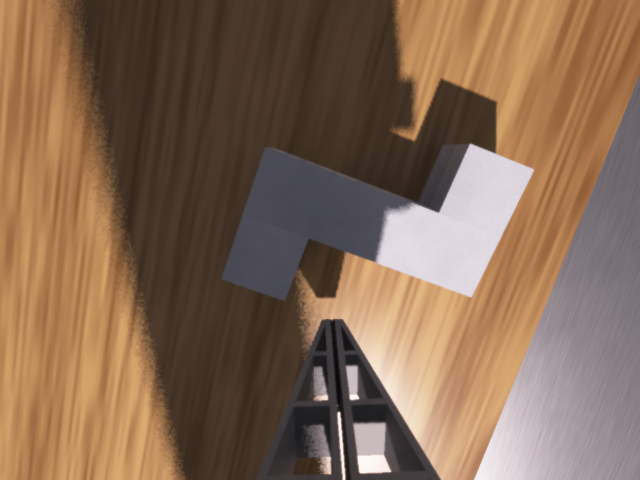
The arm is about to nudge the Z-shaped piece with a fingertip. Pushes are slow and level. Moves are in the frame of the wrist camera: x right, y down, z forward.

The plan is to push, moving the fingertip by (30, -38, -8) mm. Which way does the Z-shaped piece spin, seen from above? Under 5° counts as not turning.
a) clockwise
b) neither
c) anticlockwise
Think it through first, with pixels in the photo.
The push goes from (332, 335) to (412, 238).
In the photo, it goes mostly up.
The center of mass is at (367, 218).
The push's line passes right of the center of mass.
Pushing up, right of the center of mass, turns it counterclockwise.
Answer: c

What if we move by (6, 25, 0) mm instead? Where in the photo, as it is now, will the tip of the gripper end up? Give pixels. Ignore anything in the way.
(348, 399)

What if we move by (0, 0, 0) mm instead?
(332, 335)

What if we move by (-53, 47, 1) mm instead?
(199, 452)
